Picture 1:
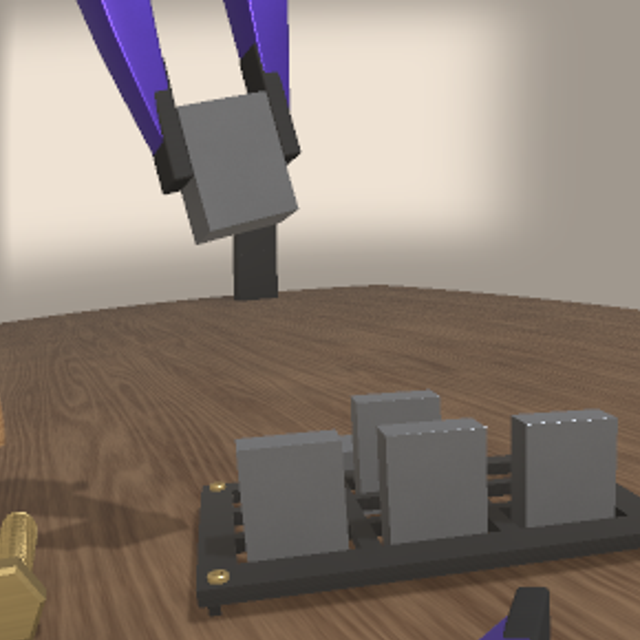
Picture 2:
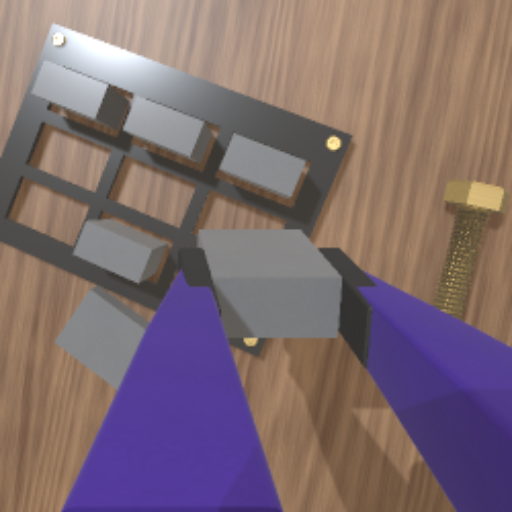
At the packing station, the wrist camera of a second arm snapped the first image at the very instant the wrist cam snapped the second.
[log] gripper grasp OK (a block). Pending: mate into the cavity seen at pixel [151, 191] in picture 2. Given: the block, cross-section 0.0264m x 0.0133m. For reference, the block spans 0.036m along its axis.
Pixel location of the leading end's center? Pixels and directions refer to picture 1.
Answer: (247, 226)
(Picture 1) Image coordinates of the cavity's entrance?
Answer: (414, 501)
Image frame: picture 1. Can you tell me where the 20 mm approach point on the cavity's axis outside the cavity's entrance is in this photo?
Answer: (411, 435)
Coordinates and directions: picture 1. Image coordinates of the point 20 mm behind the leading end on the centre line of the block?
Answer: (228, 159)
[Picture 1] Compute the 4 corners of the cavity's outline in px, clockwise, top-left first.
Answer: (355, 498), (458, 487), (475, 505), (366, 517)
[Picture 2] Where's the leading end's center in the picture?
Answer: (248, 254)
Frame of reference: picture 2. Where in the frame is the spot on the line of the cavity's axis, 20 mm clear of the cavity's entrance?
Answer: (141, 189)
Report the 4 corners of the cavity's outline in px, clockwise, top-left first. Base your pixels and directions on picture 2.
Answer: (123, 154), (197, 184), (178, 228), (106, 198)
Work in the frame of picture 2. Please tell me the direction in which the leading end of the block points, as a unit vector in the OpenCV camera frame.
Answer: [0.00, -0.24, 0.97]
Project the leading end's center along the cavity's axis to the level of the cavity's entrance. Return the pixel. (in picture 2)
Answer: (253, 239)
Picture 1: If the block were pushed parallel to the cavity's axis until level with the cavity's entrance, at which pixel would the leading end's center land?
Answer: (264, 516)
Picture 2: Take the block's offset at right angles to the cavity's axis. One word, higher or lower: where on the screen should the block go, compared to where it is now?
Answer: higher
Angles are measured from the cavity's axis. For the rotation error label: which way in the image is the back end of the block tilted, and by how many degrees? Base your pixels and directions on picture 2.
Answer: Right, 10°
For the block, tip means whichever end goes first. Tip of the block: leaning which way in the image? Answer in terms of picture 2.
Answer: Left
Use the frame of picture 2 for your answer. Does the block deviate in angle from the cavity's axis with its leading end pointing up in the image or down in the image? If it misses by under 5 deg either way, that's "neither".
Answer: up
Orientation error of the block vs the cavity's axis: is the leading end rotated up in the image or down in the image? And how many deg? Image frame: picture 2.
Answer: 14 deg up
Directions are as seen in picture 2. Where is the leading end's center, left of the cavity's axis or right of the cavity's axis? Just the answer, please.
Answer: right
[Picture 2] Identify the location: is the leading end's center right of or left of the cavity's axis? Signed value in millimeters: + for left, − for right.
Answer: -40
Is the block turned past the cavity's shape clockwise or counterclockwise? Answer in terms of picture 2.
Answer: counterclockwise
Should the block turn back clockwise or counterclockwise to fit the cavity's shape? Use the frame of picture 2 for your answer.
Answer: clockwise
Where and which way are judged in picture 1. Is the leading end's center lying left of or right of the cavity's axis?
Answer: left
